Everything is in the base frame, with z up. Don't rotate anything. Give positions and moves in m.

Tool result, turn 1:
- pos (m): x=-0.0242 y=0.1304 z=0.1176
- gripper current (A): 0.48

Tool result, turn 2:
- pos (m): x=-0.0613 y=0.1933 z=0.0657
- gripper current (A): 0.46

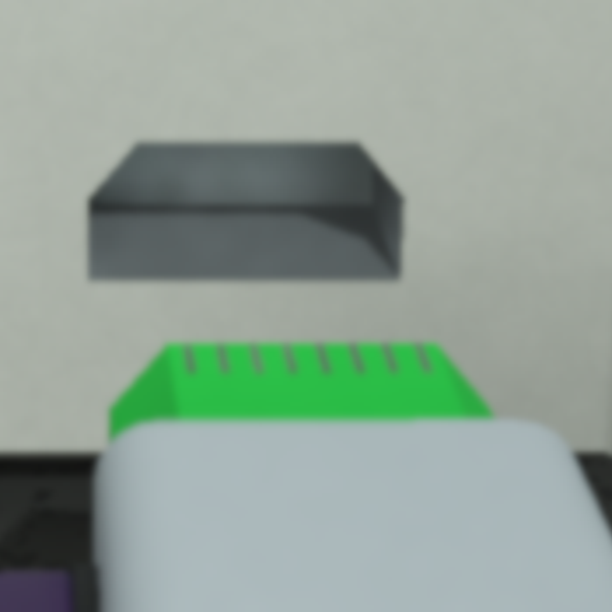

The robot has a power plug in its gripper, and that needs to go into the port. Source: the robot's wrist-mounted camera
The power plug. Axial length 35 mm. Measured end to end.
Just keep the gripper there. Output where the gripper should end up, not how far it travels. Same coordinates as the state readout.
x=-0.0613 y=0.1933 z=0.0657
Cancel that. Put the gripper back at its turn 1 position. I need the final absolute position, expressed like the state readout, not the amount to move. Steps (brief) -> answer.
Now at x=-0.0613 y=0.1933 z=0.0657
Move by x=0.0371 y=-0.0629 z=0.0519
x: -0.0613 + 0.0371 = -0.0242
y: 0.1933 - 0.0629 = 0.1304
z: 0.0657 + 0.0519 = 0.1176
Final answer: x=-0.0242 y=0.1304 z=0.1176
